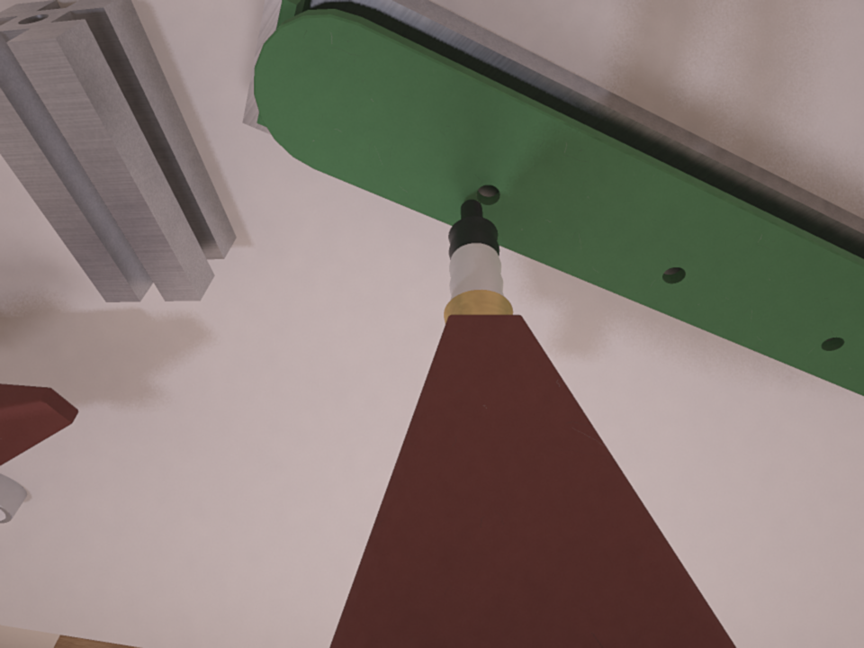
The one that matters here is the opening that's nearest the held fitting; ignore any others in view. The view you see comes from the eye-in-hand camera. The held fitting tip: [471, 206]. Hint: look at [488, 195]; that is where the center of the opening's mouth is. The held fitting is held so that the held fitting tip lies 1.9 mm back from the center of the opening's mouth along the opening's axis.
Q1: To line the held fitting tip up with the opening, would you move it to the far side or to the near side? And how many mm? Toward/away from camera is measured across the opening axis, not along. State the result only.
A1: 2.4 mm to the near side

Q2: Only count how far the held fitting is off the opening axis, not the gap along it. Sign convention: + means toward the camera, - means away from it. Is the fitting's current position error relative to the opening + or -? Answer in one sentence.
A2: The error is -.

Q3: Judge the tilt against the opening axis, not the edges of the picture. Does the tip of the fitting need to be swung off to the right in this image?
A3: Yes.

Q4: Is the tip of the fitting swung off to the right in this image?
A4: No.

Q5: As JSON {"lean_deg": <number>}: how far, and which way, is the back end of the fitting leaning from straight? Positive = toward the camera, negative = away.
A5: {"lean_deg": -2}

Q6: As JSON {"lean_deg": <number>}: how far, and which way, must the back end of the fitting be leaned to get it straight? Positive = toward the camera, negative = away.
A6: {"lean_deg": 2}

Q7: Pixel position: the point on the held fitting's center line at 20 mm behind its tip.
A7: [474, 260]

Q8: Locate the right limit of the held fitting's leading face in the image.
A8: [480, 206]

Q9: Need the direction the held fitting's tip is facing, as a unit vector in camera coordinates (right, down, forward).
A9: [0.00, -0.73, 0.68]

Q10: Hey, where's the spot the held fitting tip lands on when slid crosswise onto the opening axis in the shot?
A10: [487, 199]

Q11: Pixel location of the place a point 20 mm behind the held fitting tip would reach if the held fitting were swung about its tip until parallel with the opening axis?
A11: [466, 258]

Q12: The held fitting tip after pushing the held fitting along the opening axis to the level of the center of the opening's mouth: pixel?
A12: [471, 202]
